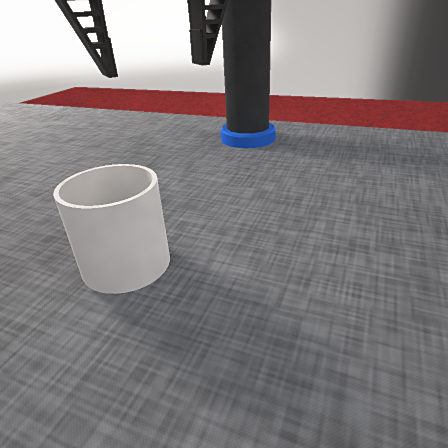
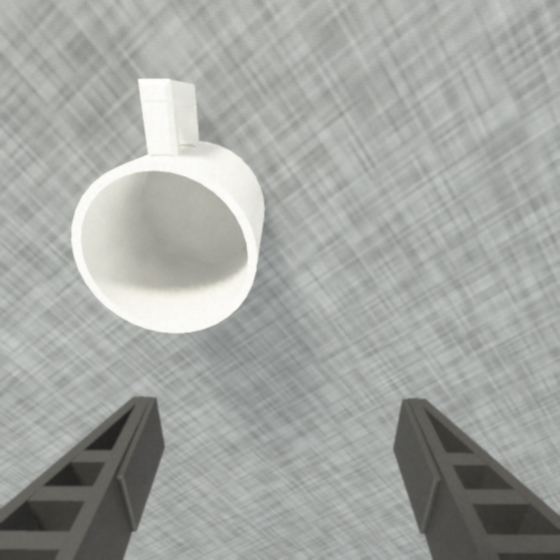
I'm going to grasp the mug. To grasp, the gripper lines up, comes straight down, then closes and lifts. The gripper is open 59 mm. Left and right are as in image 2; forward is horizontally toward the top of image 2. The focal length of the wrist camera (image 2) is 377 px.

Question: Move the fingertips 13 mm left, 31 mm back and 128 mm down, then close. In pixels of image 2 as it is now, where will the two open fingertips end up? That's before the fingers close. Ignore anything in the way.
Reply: [208, 295] and [307, 296]

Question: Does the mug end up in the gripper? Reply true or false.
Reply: false

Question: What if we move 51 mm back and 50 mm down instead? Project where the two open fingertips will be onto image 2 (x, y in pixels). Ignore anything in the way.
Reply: [211, 421] and [348, 422]

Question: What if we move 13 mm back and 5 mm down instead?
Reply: [173, 443] and [385, 445]

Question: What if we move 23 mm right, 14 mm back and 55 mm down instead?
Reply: [262, 342] and [410, 343]

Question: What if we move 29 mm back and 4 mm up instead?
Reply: [171, 511] and [387, 513]

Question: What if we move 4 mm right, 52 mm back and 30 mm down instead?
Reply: [213, 462] and [367, 463]

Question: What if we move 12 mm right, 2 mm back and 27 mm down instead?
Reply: [224, 362] and [410, 364]

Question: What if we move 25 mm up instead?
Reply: [123, 523] and [433, 525]
